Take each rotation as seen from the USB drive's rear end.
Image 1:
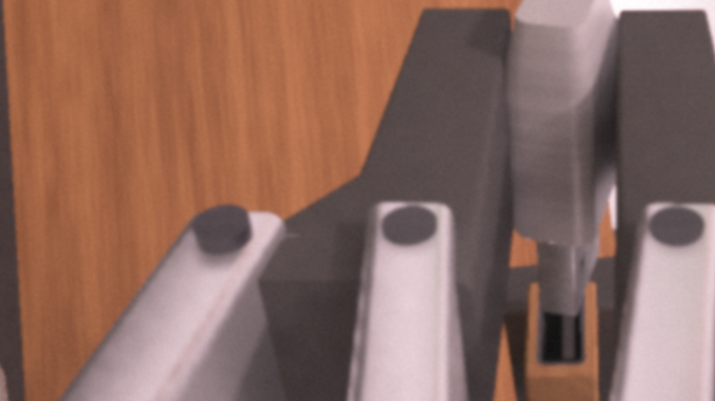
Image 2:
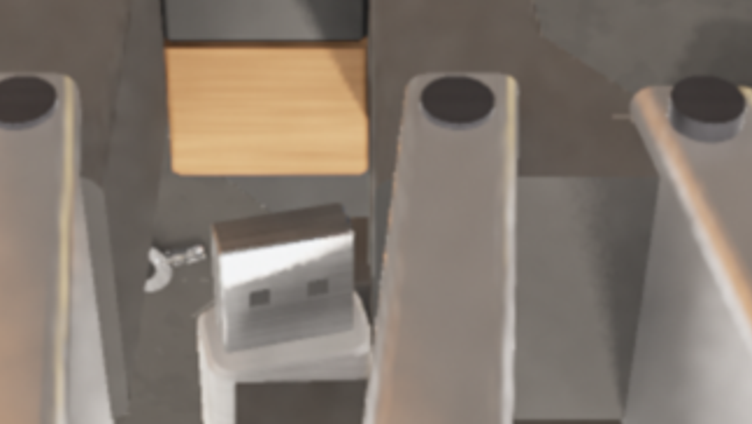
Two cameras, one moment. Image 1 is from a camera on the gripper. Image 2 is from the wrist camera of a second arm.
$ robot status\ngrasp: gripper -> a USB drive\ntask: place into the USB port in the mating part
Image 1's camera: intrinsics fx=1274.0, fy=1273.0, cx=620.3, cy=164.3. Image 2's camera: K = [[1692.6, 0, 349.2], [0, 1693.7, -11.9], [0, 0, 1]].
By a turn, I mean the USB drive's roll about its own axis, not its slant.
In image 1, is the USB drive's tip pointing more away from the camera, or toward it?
Away
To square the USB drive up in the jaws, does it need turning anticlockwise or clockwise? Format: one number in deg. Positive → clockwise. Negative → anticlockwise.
-12
